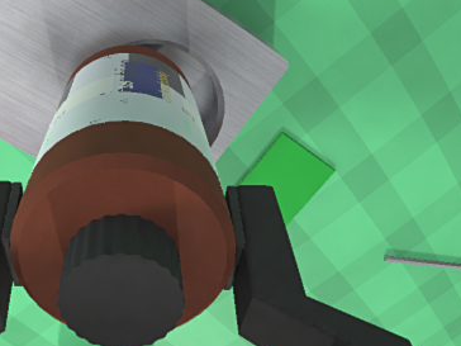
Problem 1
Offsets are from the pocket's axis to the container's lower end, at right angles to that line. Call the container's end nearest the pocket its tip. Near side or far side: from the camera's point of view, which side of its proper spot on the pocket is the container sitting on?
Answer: Near side
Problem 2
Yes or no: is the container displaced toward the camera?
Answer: Yes
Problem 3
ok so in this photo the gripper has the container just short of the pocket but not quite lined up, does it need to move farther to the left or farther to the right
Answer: farther to the right
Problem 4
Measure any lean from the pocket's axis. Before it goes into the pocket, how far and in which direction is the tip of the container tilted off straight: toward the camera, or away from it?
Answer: 2° away from the camera
